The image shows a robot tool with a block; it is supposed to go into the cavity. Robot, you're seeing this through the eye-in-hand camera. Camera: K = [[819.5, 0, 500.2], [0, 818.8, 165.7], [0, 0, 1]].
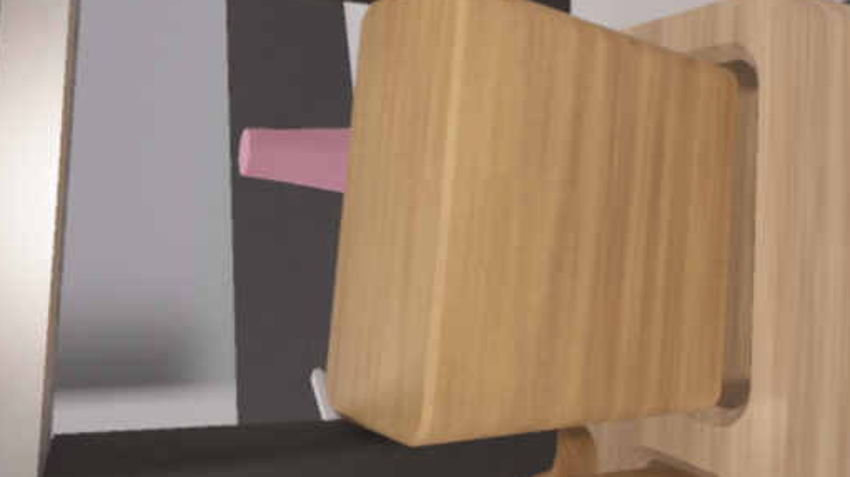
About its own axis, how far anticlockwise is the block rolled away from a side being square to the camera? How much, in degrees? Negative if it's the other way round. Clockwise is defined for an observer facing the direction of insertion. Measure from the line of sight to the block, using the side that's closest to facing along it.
+2
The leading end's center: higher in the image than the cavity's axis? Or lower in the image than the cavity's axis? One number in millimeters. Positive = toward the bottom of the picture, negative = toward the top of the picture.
+1
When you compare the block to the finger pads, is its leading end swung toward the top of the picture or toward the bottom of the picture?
Down
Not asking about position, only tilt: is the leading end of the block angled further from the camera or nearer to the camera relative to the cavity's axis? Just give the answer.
Further
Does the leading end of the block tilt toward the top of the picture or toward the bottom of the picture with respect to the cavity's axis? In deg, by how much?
Down, 2 degrees
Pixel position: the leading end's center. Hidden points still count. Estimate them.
[672, 233]
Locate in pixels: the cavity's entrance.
[687, 229]
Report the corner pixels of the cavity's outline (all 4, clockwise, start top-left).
[645, 74], [747, 52], [737, 417], [633, 385]
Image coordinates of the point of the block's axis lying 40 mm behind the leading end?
[429, 207]
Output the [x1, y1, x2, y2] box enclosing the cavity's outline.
[633, 52, 747, 417]
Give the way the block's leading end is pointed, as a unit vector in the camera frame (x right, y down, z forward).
[0.75, 0.12, 0.65]
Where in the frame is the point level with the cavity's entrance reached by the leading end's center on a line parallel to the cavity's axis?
[687, 233]
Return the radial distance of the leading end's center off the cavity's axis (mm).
1 mm
